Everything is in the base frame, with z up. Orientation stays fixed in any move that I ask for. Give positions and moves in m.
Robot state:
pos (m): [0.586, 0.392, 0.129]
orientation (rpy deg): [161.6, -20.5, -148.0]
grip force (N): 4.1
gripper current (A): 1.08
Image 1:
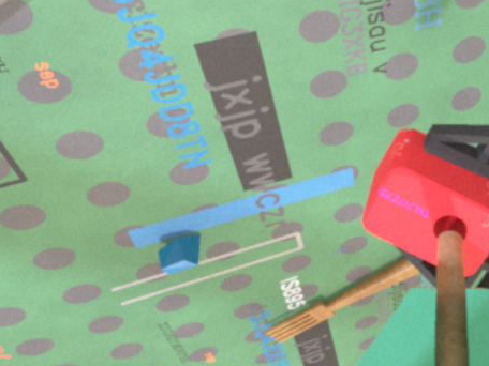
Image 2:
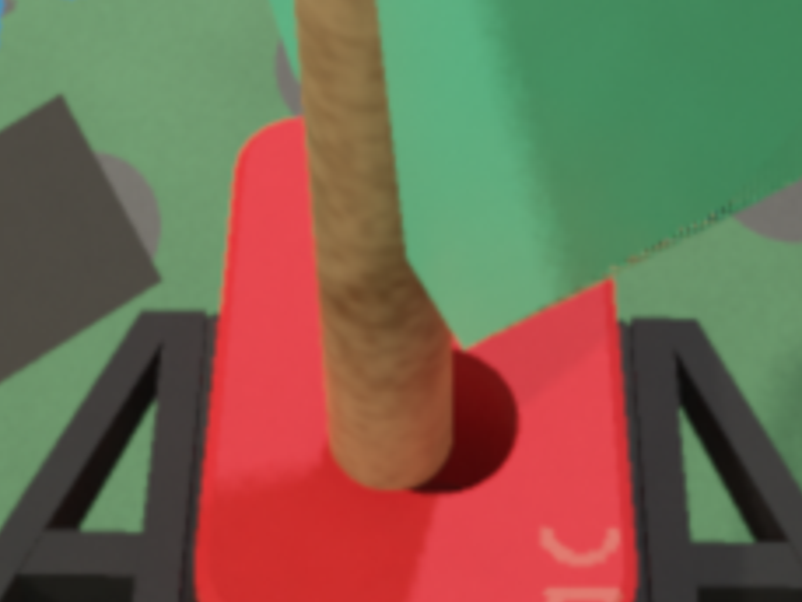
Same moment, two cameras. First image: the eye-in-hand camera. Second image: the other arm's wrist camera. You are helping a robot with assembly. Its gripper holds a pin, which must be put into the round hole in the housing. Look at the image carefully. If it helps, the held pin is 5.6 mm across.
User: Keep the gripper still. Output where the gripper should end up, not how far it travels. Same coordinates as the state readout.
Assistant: [0.586, 0.392, 0.129]
